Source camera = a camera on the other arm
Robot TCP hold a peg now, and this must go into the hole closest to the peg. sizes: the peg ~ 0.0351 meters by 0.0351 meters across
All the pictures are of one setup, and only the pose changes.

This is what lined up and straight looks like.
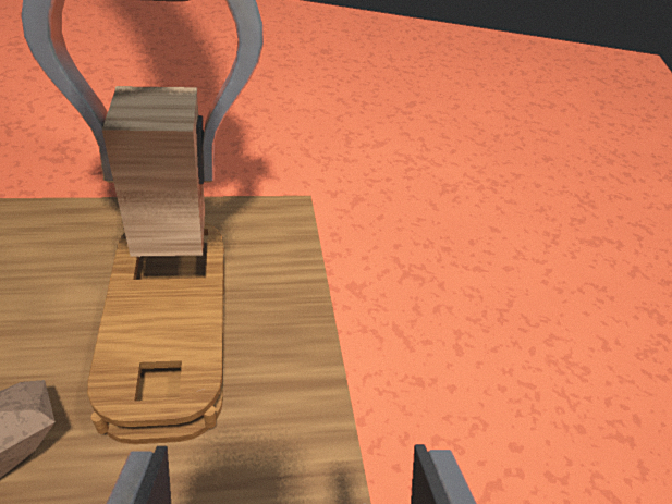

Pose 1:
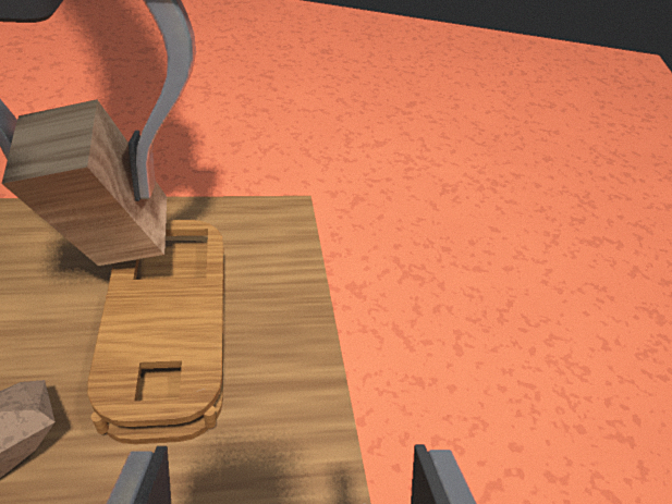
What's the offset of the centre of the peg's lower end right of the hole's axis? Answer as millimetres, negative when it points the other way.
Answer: -17.8

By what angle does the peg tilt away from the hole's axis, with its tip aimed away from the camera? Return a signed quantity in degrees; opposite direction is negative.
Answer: 11

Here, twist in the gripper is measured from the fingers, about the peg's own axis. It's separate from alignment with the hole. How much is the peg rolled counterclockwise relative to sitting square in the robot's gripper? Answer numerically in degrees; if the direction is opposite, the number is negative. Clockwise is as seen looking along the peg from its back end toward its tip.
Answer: 2

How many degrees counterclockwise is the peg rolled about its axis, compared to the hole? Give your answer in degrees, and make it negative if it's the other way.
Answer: -1

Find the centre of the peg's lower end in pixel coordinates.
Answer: (133, 230)

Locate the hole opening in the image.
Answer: (172, 252)

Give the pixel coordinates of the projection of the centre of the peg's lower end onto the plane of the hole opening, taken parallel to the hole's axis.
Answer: (138, 252)

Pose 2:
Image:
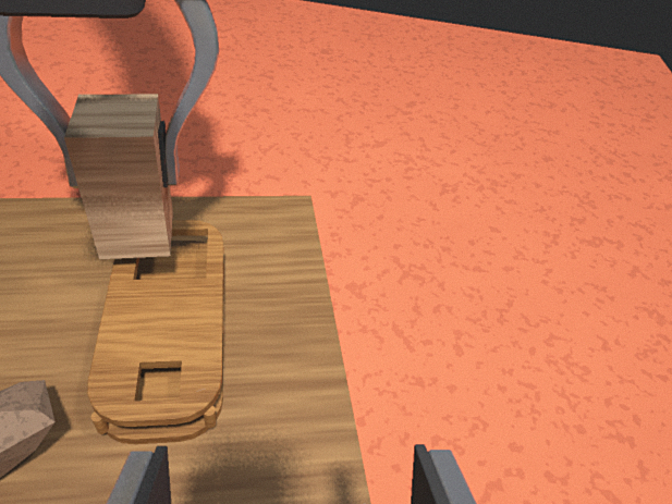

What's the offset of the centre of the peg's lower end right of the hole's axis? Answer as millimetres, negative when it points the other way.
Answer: -16.1

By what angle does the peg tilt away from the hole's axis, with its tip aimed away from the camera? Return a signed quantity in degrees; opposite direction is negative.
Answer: 0

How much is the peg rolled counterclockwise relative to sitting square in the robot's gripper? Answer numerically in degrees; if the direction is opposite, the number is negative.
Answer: 0

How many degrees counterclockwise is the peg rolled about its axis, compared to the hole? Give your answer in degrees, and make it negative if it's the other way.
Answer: 2

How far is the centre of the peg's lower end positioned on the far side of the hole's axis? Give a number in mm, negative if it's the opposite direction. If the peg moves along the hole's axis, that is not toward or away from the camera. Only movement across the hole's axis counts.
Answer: 9.2

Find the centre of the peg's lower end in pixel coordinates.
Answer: (138, 233)

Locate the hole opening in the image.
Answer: (172, 252)

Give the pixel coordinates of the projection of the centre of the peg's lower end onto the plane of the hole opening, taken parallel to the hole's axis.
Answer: (140, 245)

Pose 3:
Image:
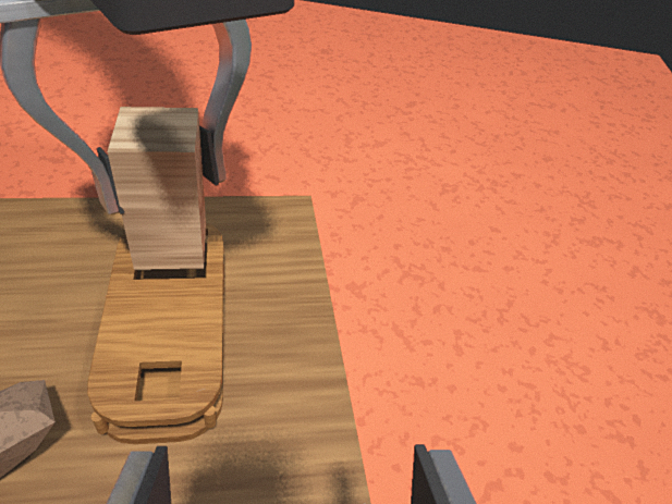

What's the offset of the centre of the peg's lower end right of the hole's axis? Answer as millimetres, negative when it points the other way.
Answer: 0.1

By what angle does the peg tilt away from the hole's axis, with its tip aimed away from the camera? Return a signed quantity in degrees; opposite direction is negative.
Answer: 0

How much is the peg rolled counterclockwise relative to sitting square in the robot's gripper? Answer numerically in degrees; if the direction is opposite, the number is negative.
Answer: -27

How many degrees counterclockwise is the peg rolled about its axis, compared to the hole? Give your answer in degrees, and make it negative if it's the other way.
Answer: 0

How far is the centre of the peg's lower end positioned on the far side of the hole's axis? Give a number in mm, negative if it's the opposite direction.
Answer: 0.9

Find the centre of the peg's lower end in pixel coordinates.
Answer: (171, 244)

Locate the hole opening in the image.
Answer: (172, 252)

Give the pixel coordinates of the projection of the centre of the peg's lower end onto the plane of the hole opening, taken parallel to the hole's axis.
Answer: (172, 251)

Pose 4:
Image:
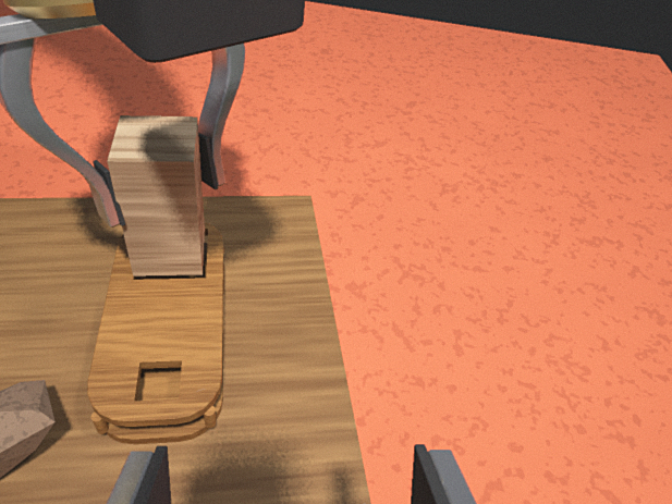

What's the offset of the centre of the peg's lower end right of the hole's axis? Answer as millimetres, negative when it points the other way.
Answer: -0.8

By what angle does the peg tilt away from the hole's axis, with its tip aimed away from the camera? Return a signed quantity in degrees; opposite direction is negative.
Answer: 0

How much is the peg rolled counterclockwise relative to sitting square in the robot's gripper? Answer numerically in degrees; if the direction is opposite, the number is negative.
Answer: -32

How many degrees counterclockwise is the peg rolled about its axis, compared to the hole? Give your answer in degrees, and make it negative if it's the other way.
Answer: 0

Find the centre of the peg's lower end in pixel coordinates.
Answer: (170, 250)

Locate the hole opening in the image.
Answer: (172, 252)

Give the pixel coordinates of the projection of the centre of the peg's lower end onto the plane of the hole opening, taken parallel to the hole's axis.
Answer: (171, 252)
